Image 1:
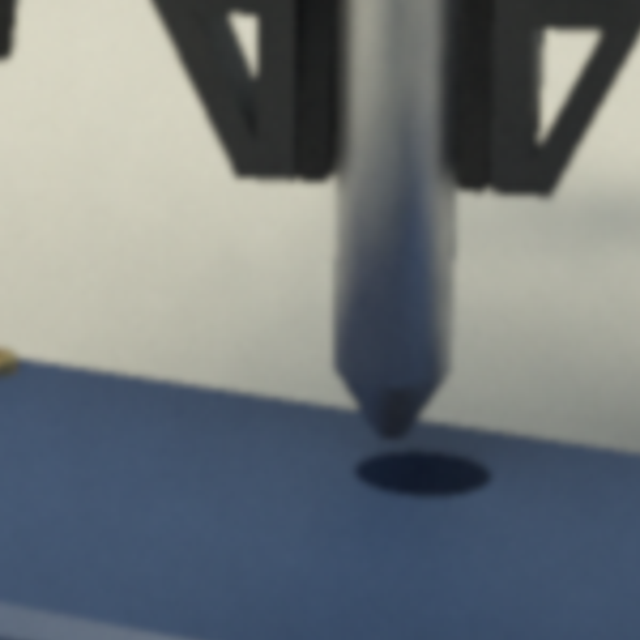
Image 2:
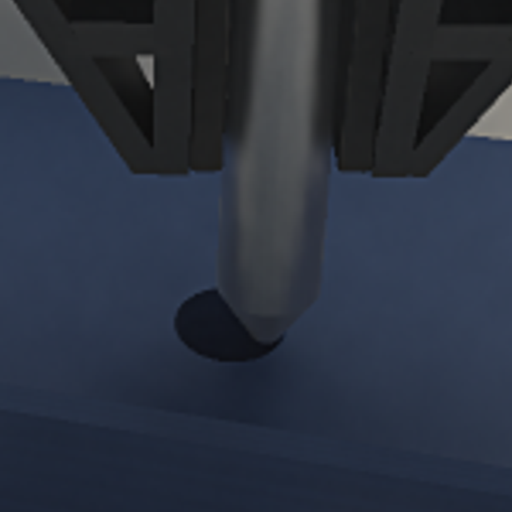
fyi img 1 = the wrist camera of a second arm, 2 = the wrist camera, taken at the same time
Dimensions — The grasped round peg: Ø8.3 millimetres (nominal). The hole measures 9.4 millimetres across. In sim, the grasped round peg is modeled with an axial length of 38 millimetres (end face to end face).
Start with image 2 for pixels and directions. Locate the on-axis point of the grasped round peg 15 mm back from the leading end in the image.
(274, 177)
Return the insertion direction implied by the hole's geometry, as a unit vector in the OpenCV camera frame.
[0.00, 0.83, 0.56]
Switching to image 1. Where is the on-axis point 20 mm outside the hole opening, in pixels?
(431, 188)
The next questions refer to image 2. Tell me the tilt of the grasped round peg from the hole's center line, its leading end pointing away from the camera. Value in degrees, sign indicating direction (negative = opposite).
-3.8
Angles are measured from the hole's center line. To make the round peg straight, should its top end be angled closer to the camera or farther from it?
It should be angled closer to the camera.
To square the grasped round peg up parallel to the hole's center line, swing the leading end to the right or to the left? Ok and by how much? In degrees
left, 0.5°
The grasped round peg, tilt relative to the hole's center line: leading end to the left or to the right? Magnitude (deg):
right, 0.5°
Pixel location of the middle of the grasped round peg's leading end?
(266, 334)
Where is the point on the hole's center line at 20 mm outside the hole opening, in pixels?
(240, 125)
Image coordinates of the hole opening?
(230, 323)
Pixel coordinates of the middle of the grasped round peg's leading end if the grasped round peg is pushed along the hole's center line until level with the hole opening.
(265, 349)
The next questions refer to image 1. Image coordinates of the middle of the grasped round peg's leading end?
(390, 433)
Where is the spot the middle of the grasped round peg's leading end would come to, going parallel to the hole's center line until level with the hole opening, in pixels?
(390, 455)
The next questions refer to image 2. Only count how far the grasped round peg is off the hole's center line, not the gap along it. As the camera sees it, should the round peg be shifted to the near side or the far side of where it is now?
the far side
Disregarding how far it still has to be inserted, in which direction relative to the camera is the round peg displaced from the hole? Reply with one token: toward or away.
toward
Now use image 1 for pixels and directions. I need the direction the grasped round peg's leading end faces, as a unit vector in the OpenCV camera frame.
[0.00, 0.98, 0.22]
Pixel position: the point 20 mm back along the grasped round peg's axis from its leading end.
(396, 157)
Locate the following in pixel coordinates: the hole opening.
(423, 473)
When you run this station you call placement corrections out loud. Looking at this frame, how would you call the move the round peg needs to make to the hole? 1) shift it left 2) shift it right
2
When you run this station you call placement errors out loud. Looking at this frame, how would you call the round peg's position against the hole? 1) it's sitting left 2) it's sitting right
1
